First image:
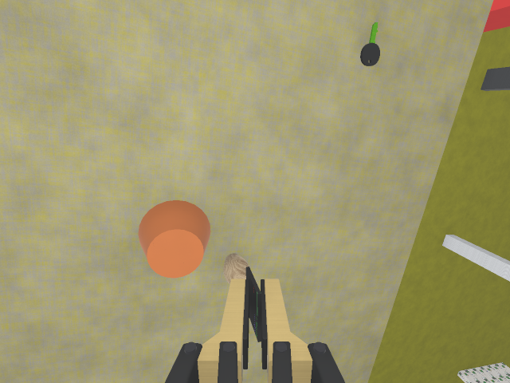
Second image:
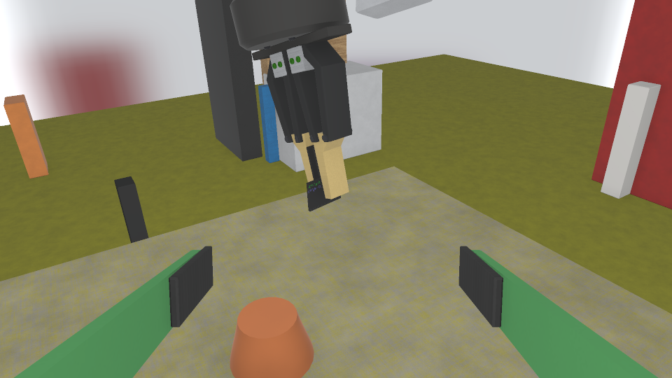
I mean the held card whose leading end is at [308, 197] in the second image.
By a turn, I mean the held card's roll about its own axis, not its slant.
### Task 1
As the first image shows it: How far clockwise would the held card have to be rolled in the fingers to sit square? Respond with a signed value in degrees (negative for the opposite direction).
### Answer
16

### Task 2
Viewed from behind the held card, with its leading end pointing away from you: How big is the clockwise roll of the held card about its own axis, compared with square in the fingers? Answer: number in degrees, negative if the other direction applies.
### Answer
-16
